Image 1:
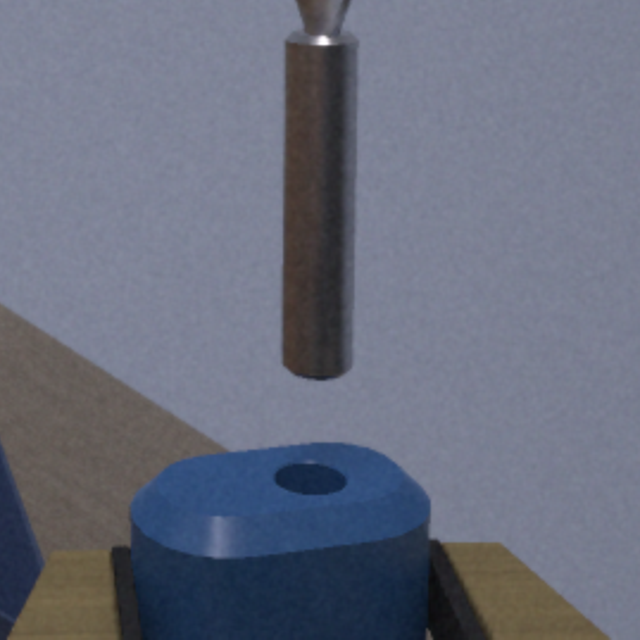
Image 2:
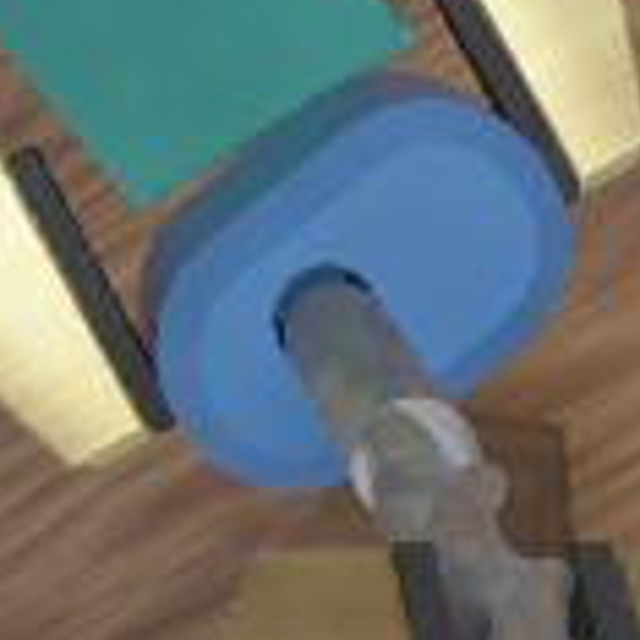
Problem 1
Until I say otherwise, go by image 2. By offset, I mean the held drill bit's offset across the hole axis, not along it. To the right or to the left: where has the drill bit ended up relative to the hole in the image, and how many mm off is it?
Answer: To the left, 0.9 mm
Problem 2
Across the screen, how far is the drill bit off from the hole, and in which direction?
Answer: 0.9 mm to the left
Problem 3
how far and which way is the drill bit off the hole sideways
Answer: 0.9 mm left
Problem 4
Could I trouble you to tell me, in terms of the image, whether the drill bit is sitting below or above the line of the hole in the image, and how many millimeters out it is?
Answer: Above, 1.2 mm
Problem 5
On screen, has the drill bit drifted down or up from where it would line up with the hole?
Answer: Up
